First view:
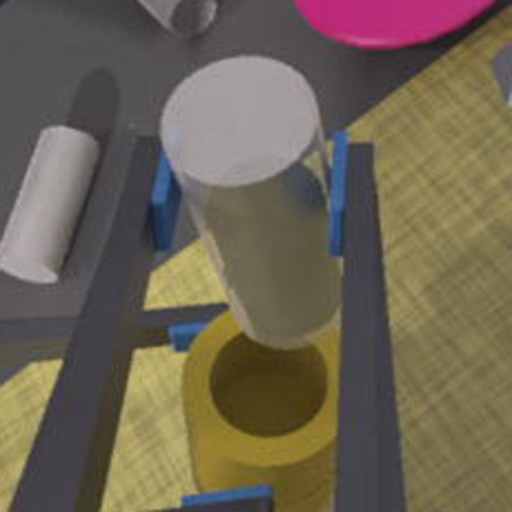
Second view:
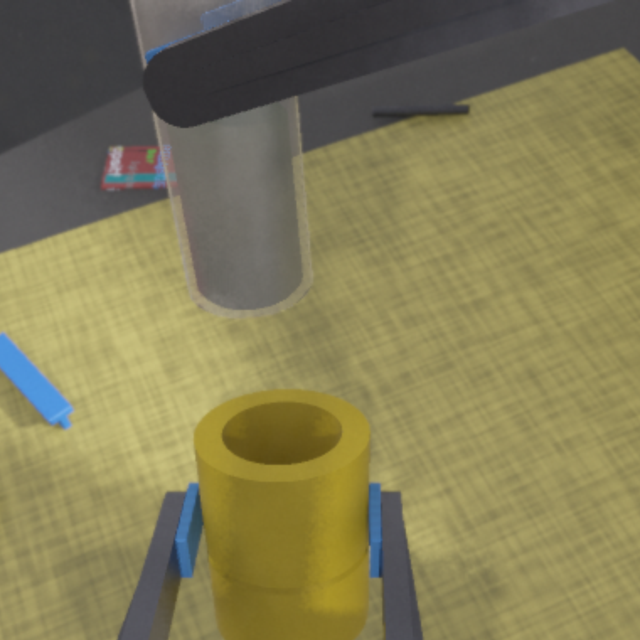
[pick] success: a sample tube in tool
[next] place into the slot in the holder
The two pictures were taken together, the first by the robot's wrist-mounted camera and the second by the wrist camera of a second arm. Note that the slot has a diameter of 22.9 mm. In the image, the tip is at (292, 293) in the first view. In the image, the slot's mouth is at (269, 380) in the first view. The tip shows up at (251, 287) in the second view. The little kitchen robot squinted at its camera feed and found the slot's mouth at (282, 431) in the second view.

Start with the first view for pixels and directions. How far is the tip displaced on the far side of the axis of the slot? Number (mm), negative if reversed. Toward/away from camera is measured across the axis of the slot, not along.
+5.0
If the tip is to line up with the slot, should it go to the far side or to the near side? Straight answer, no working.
Near side
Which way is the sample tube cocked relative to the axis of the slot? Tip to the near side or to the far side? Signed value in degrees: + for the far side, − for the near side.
-1
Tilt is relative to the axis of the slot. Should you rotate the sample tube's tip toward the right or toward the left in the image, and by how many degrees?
Toward the left, 10°
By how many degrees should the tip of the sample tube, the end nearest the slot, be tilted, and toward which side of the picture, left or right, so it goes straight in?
10° to the left
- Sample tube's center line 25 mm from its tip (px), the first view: (270, 221)
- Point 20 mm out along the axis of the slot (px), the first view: (270, 336)
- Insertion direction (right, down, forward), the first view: [-0.08, 0.55, 0.83]
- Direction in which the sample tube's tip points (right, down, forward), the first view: [0.09, 0.56, 0.83]
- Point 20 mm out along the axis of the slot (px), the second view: (276, 335)
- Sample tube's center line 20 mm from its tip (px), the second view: (236, 179)
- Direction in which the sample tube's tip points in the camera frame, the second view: [0.04, 0.71, 0.70]
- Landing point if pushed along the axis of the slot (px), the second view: (260, 420)
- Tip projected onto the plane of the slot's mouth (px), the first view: (288, 356)
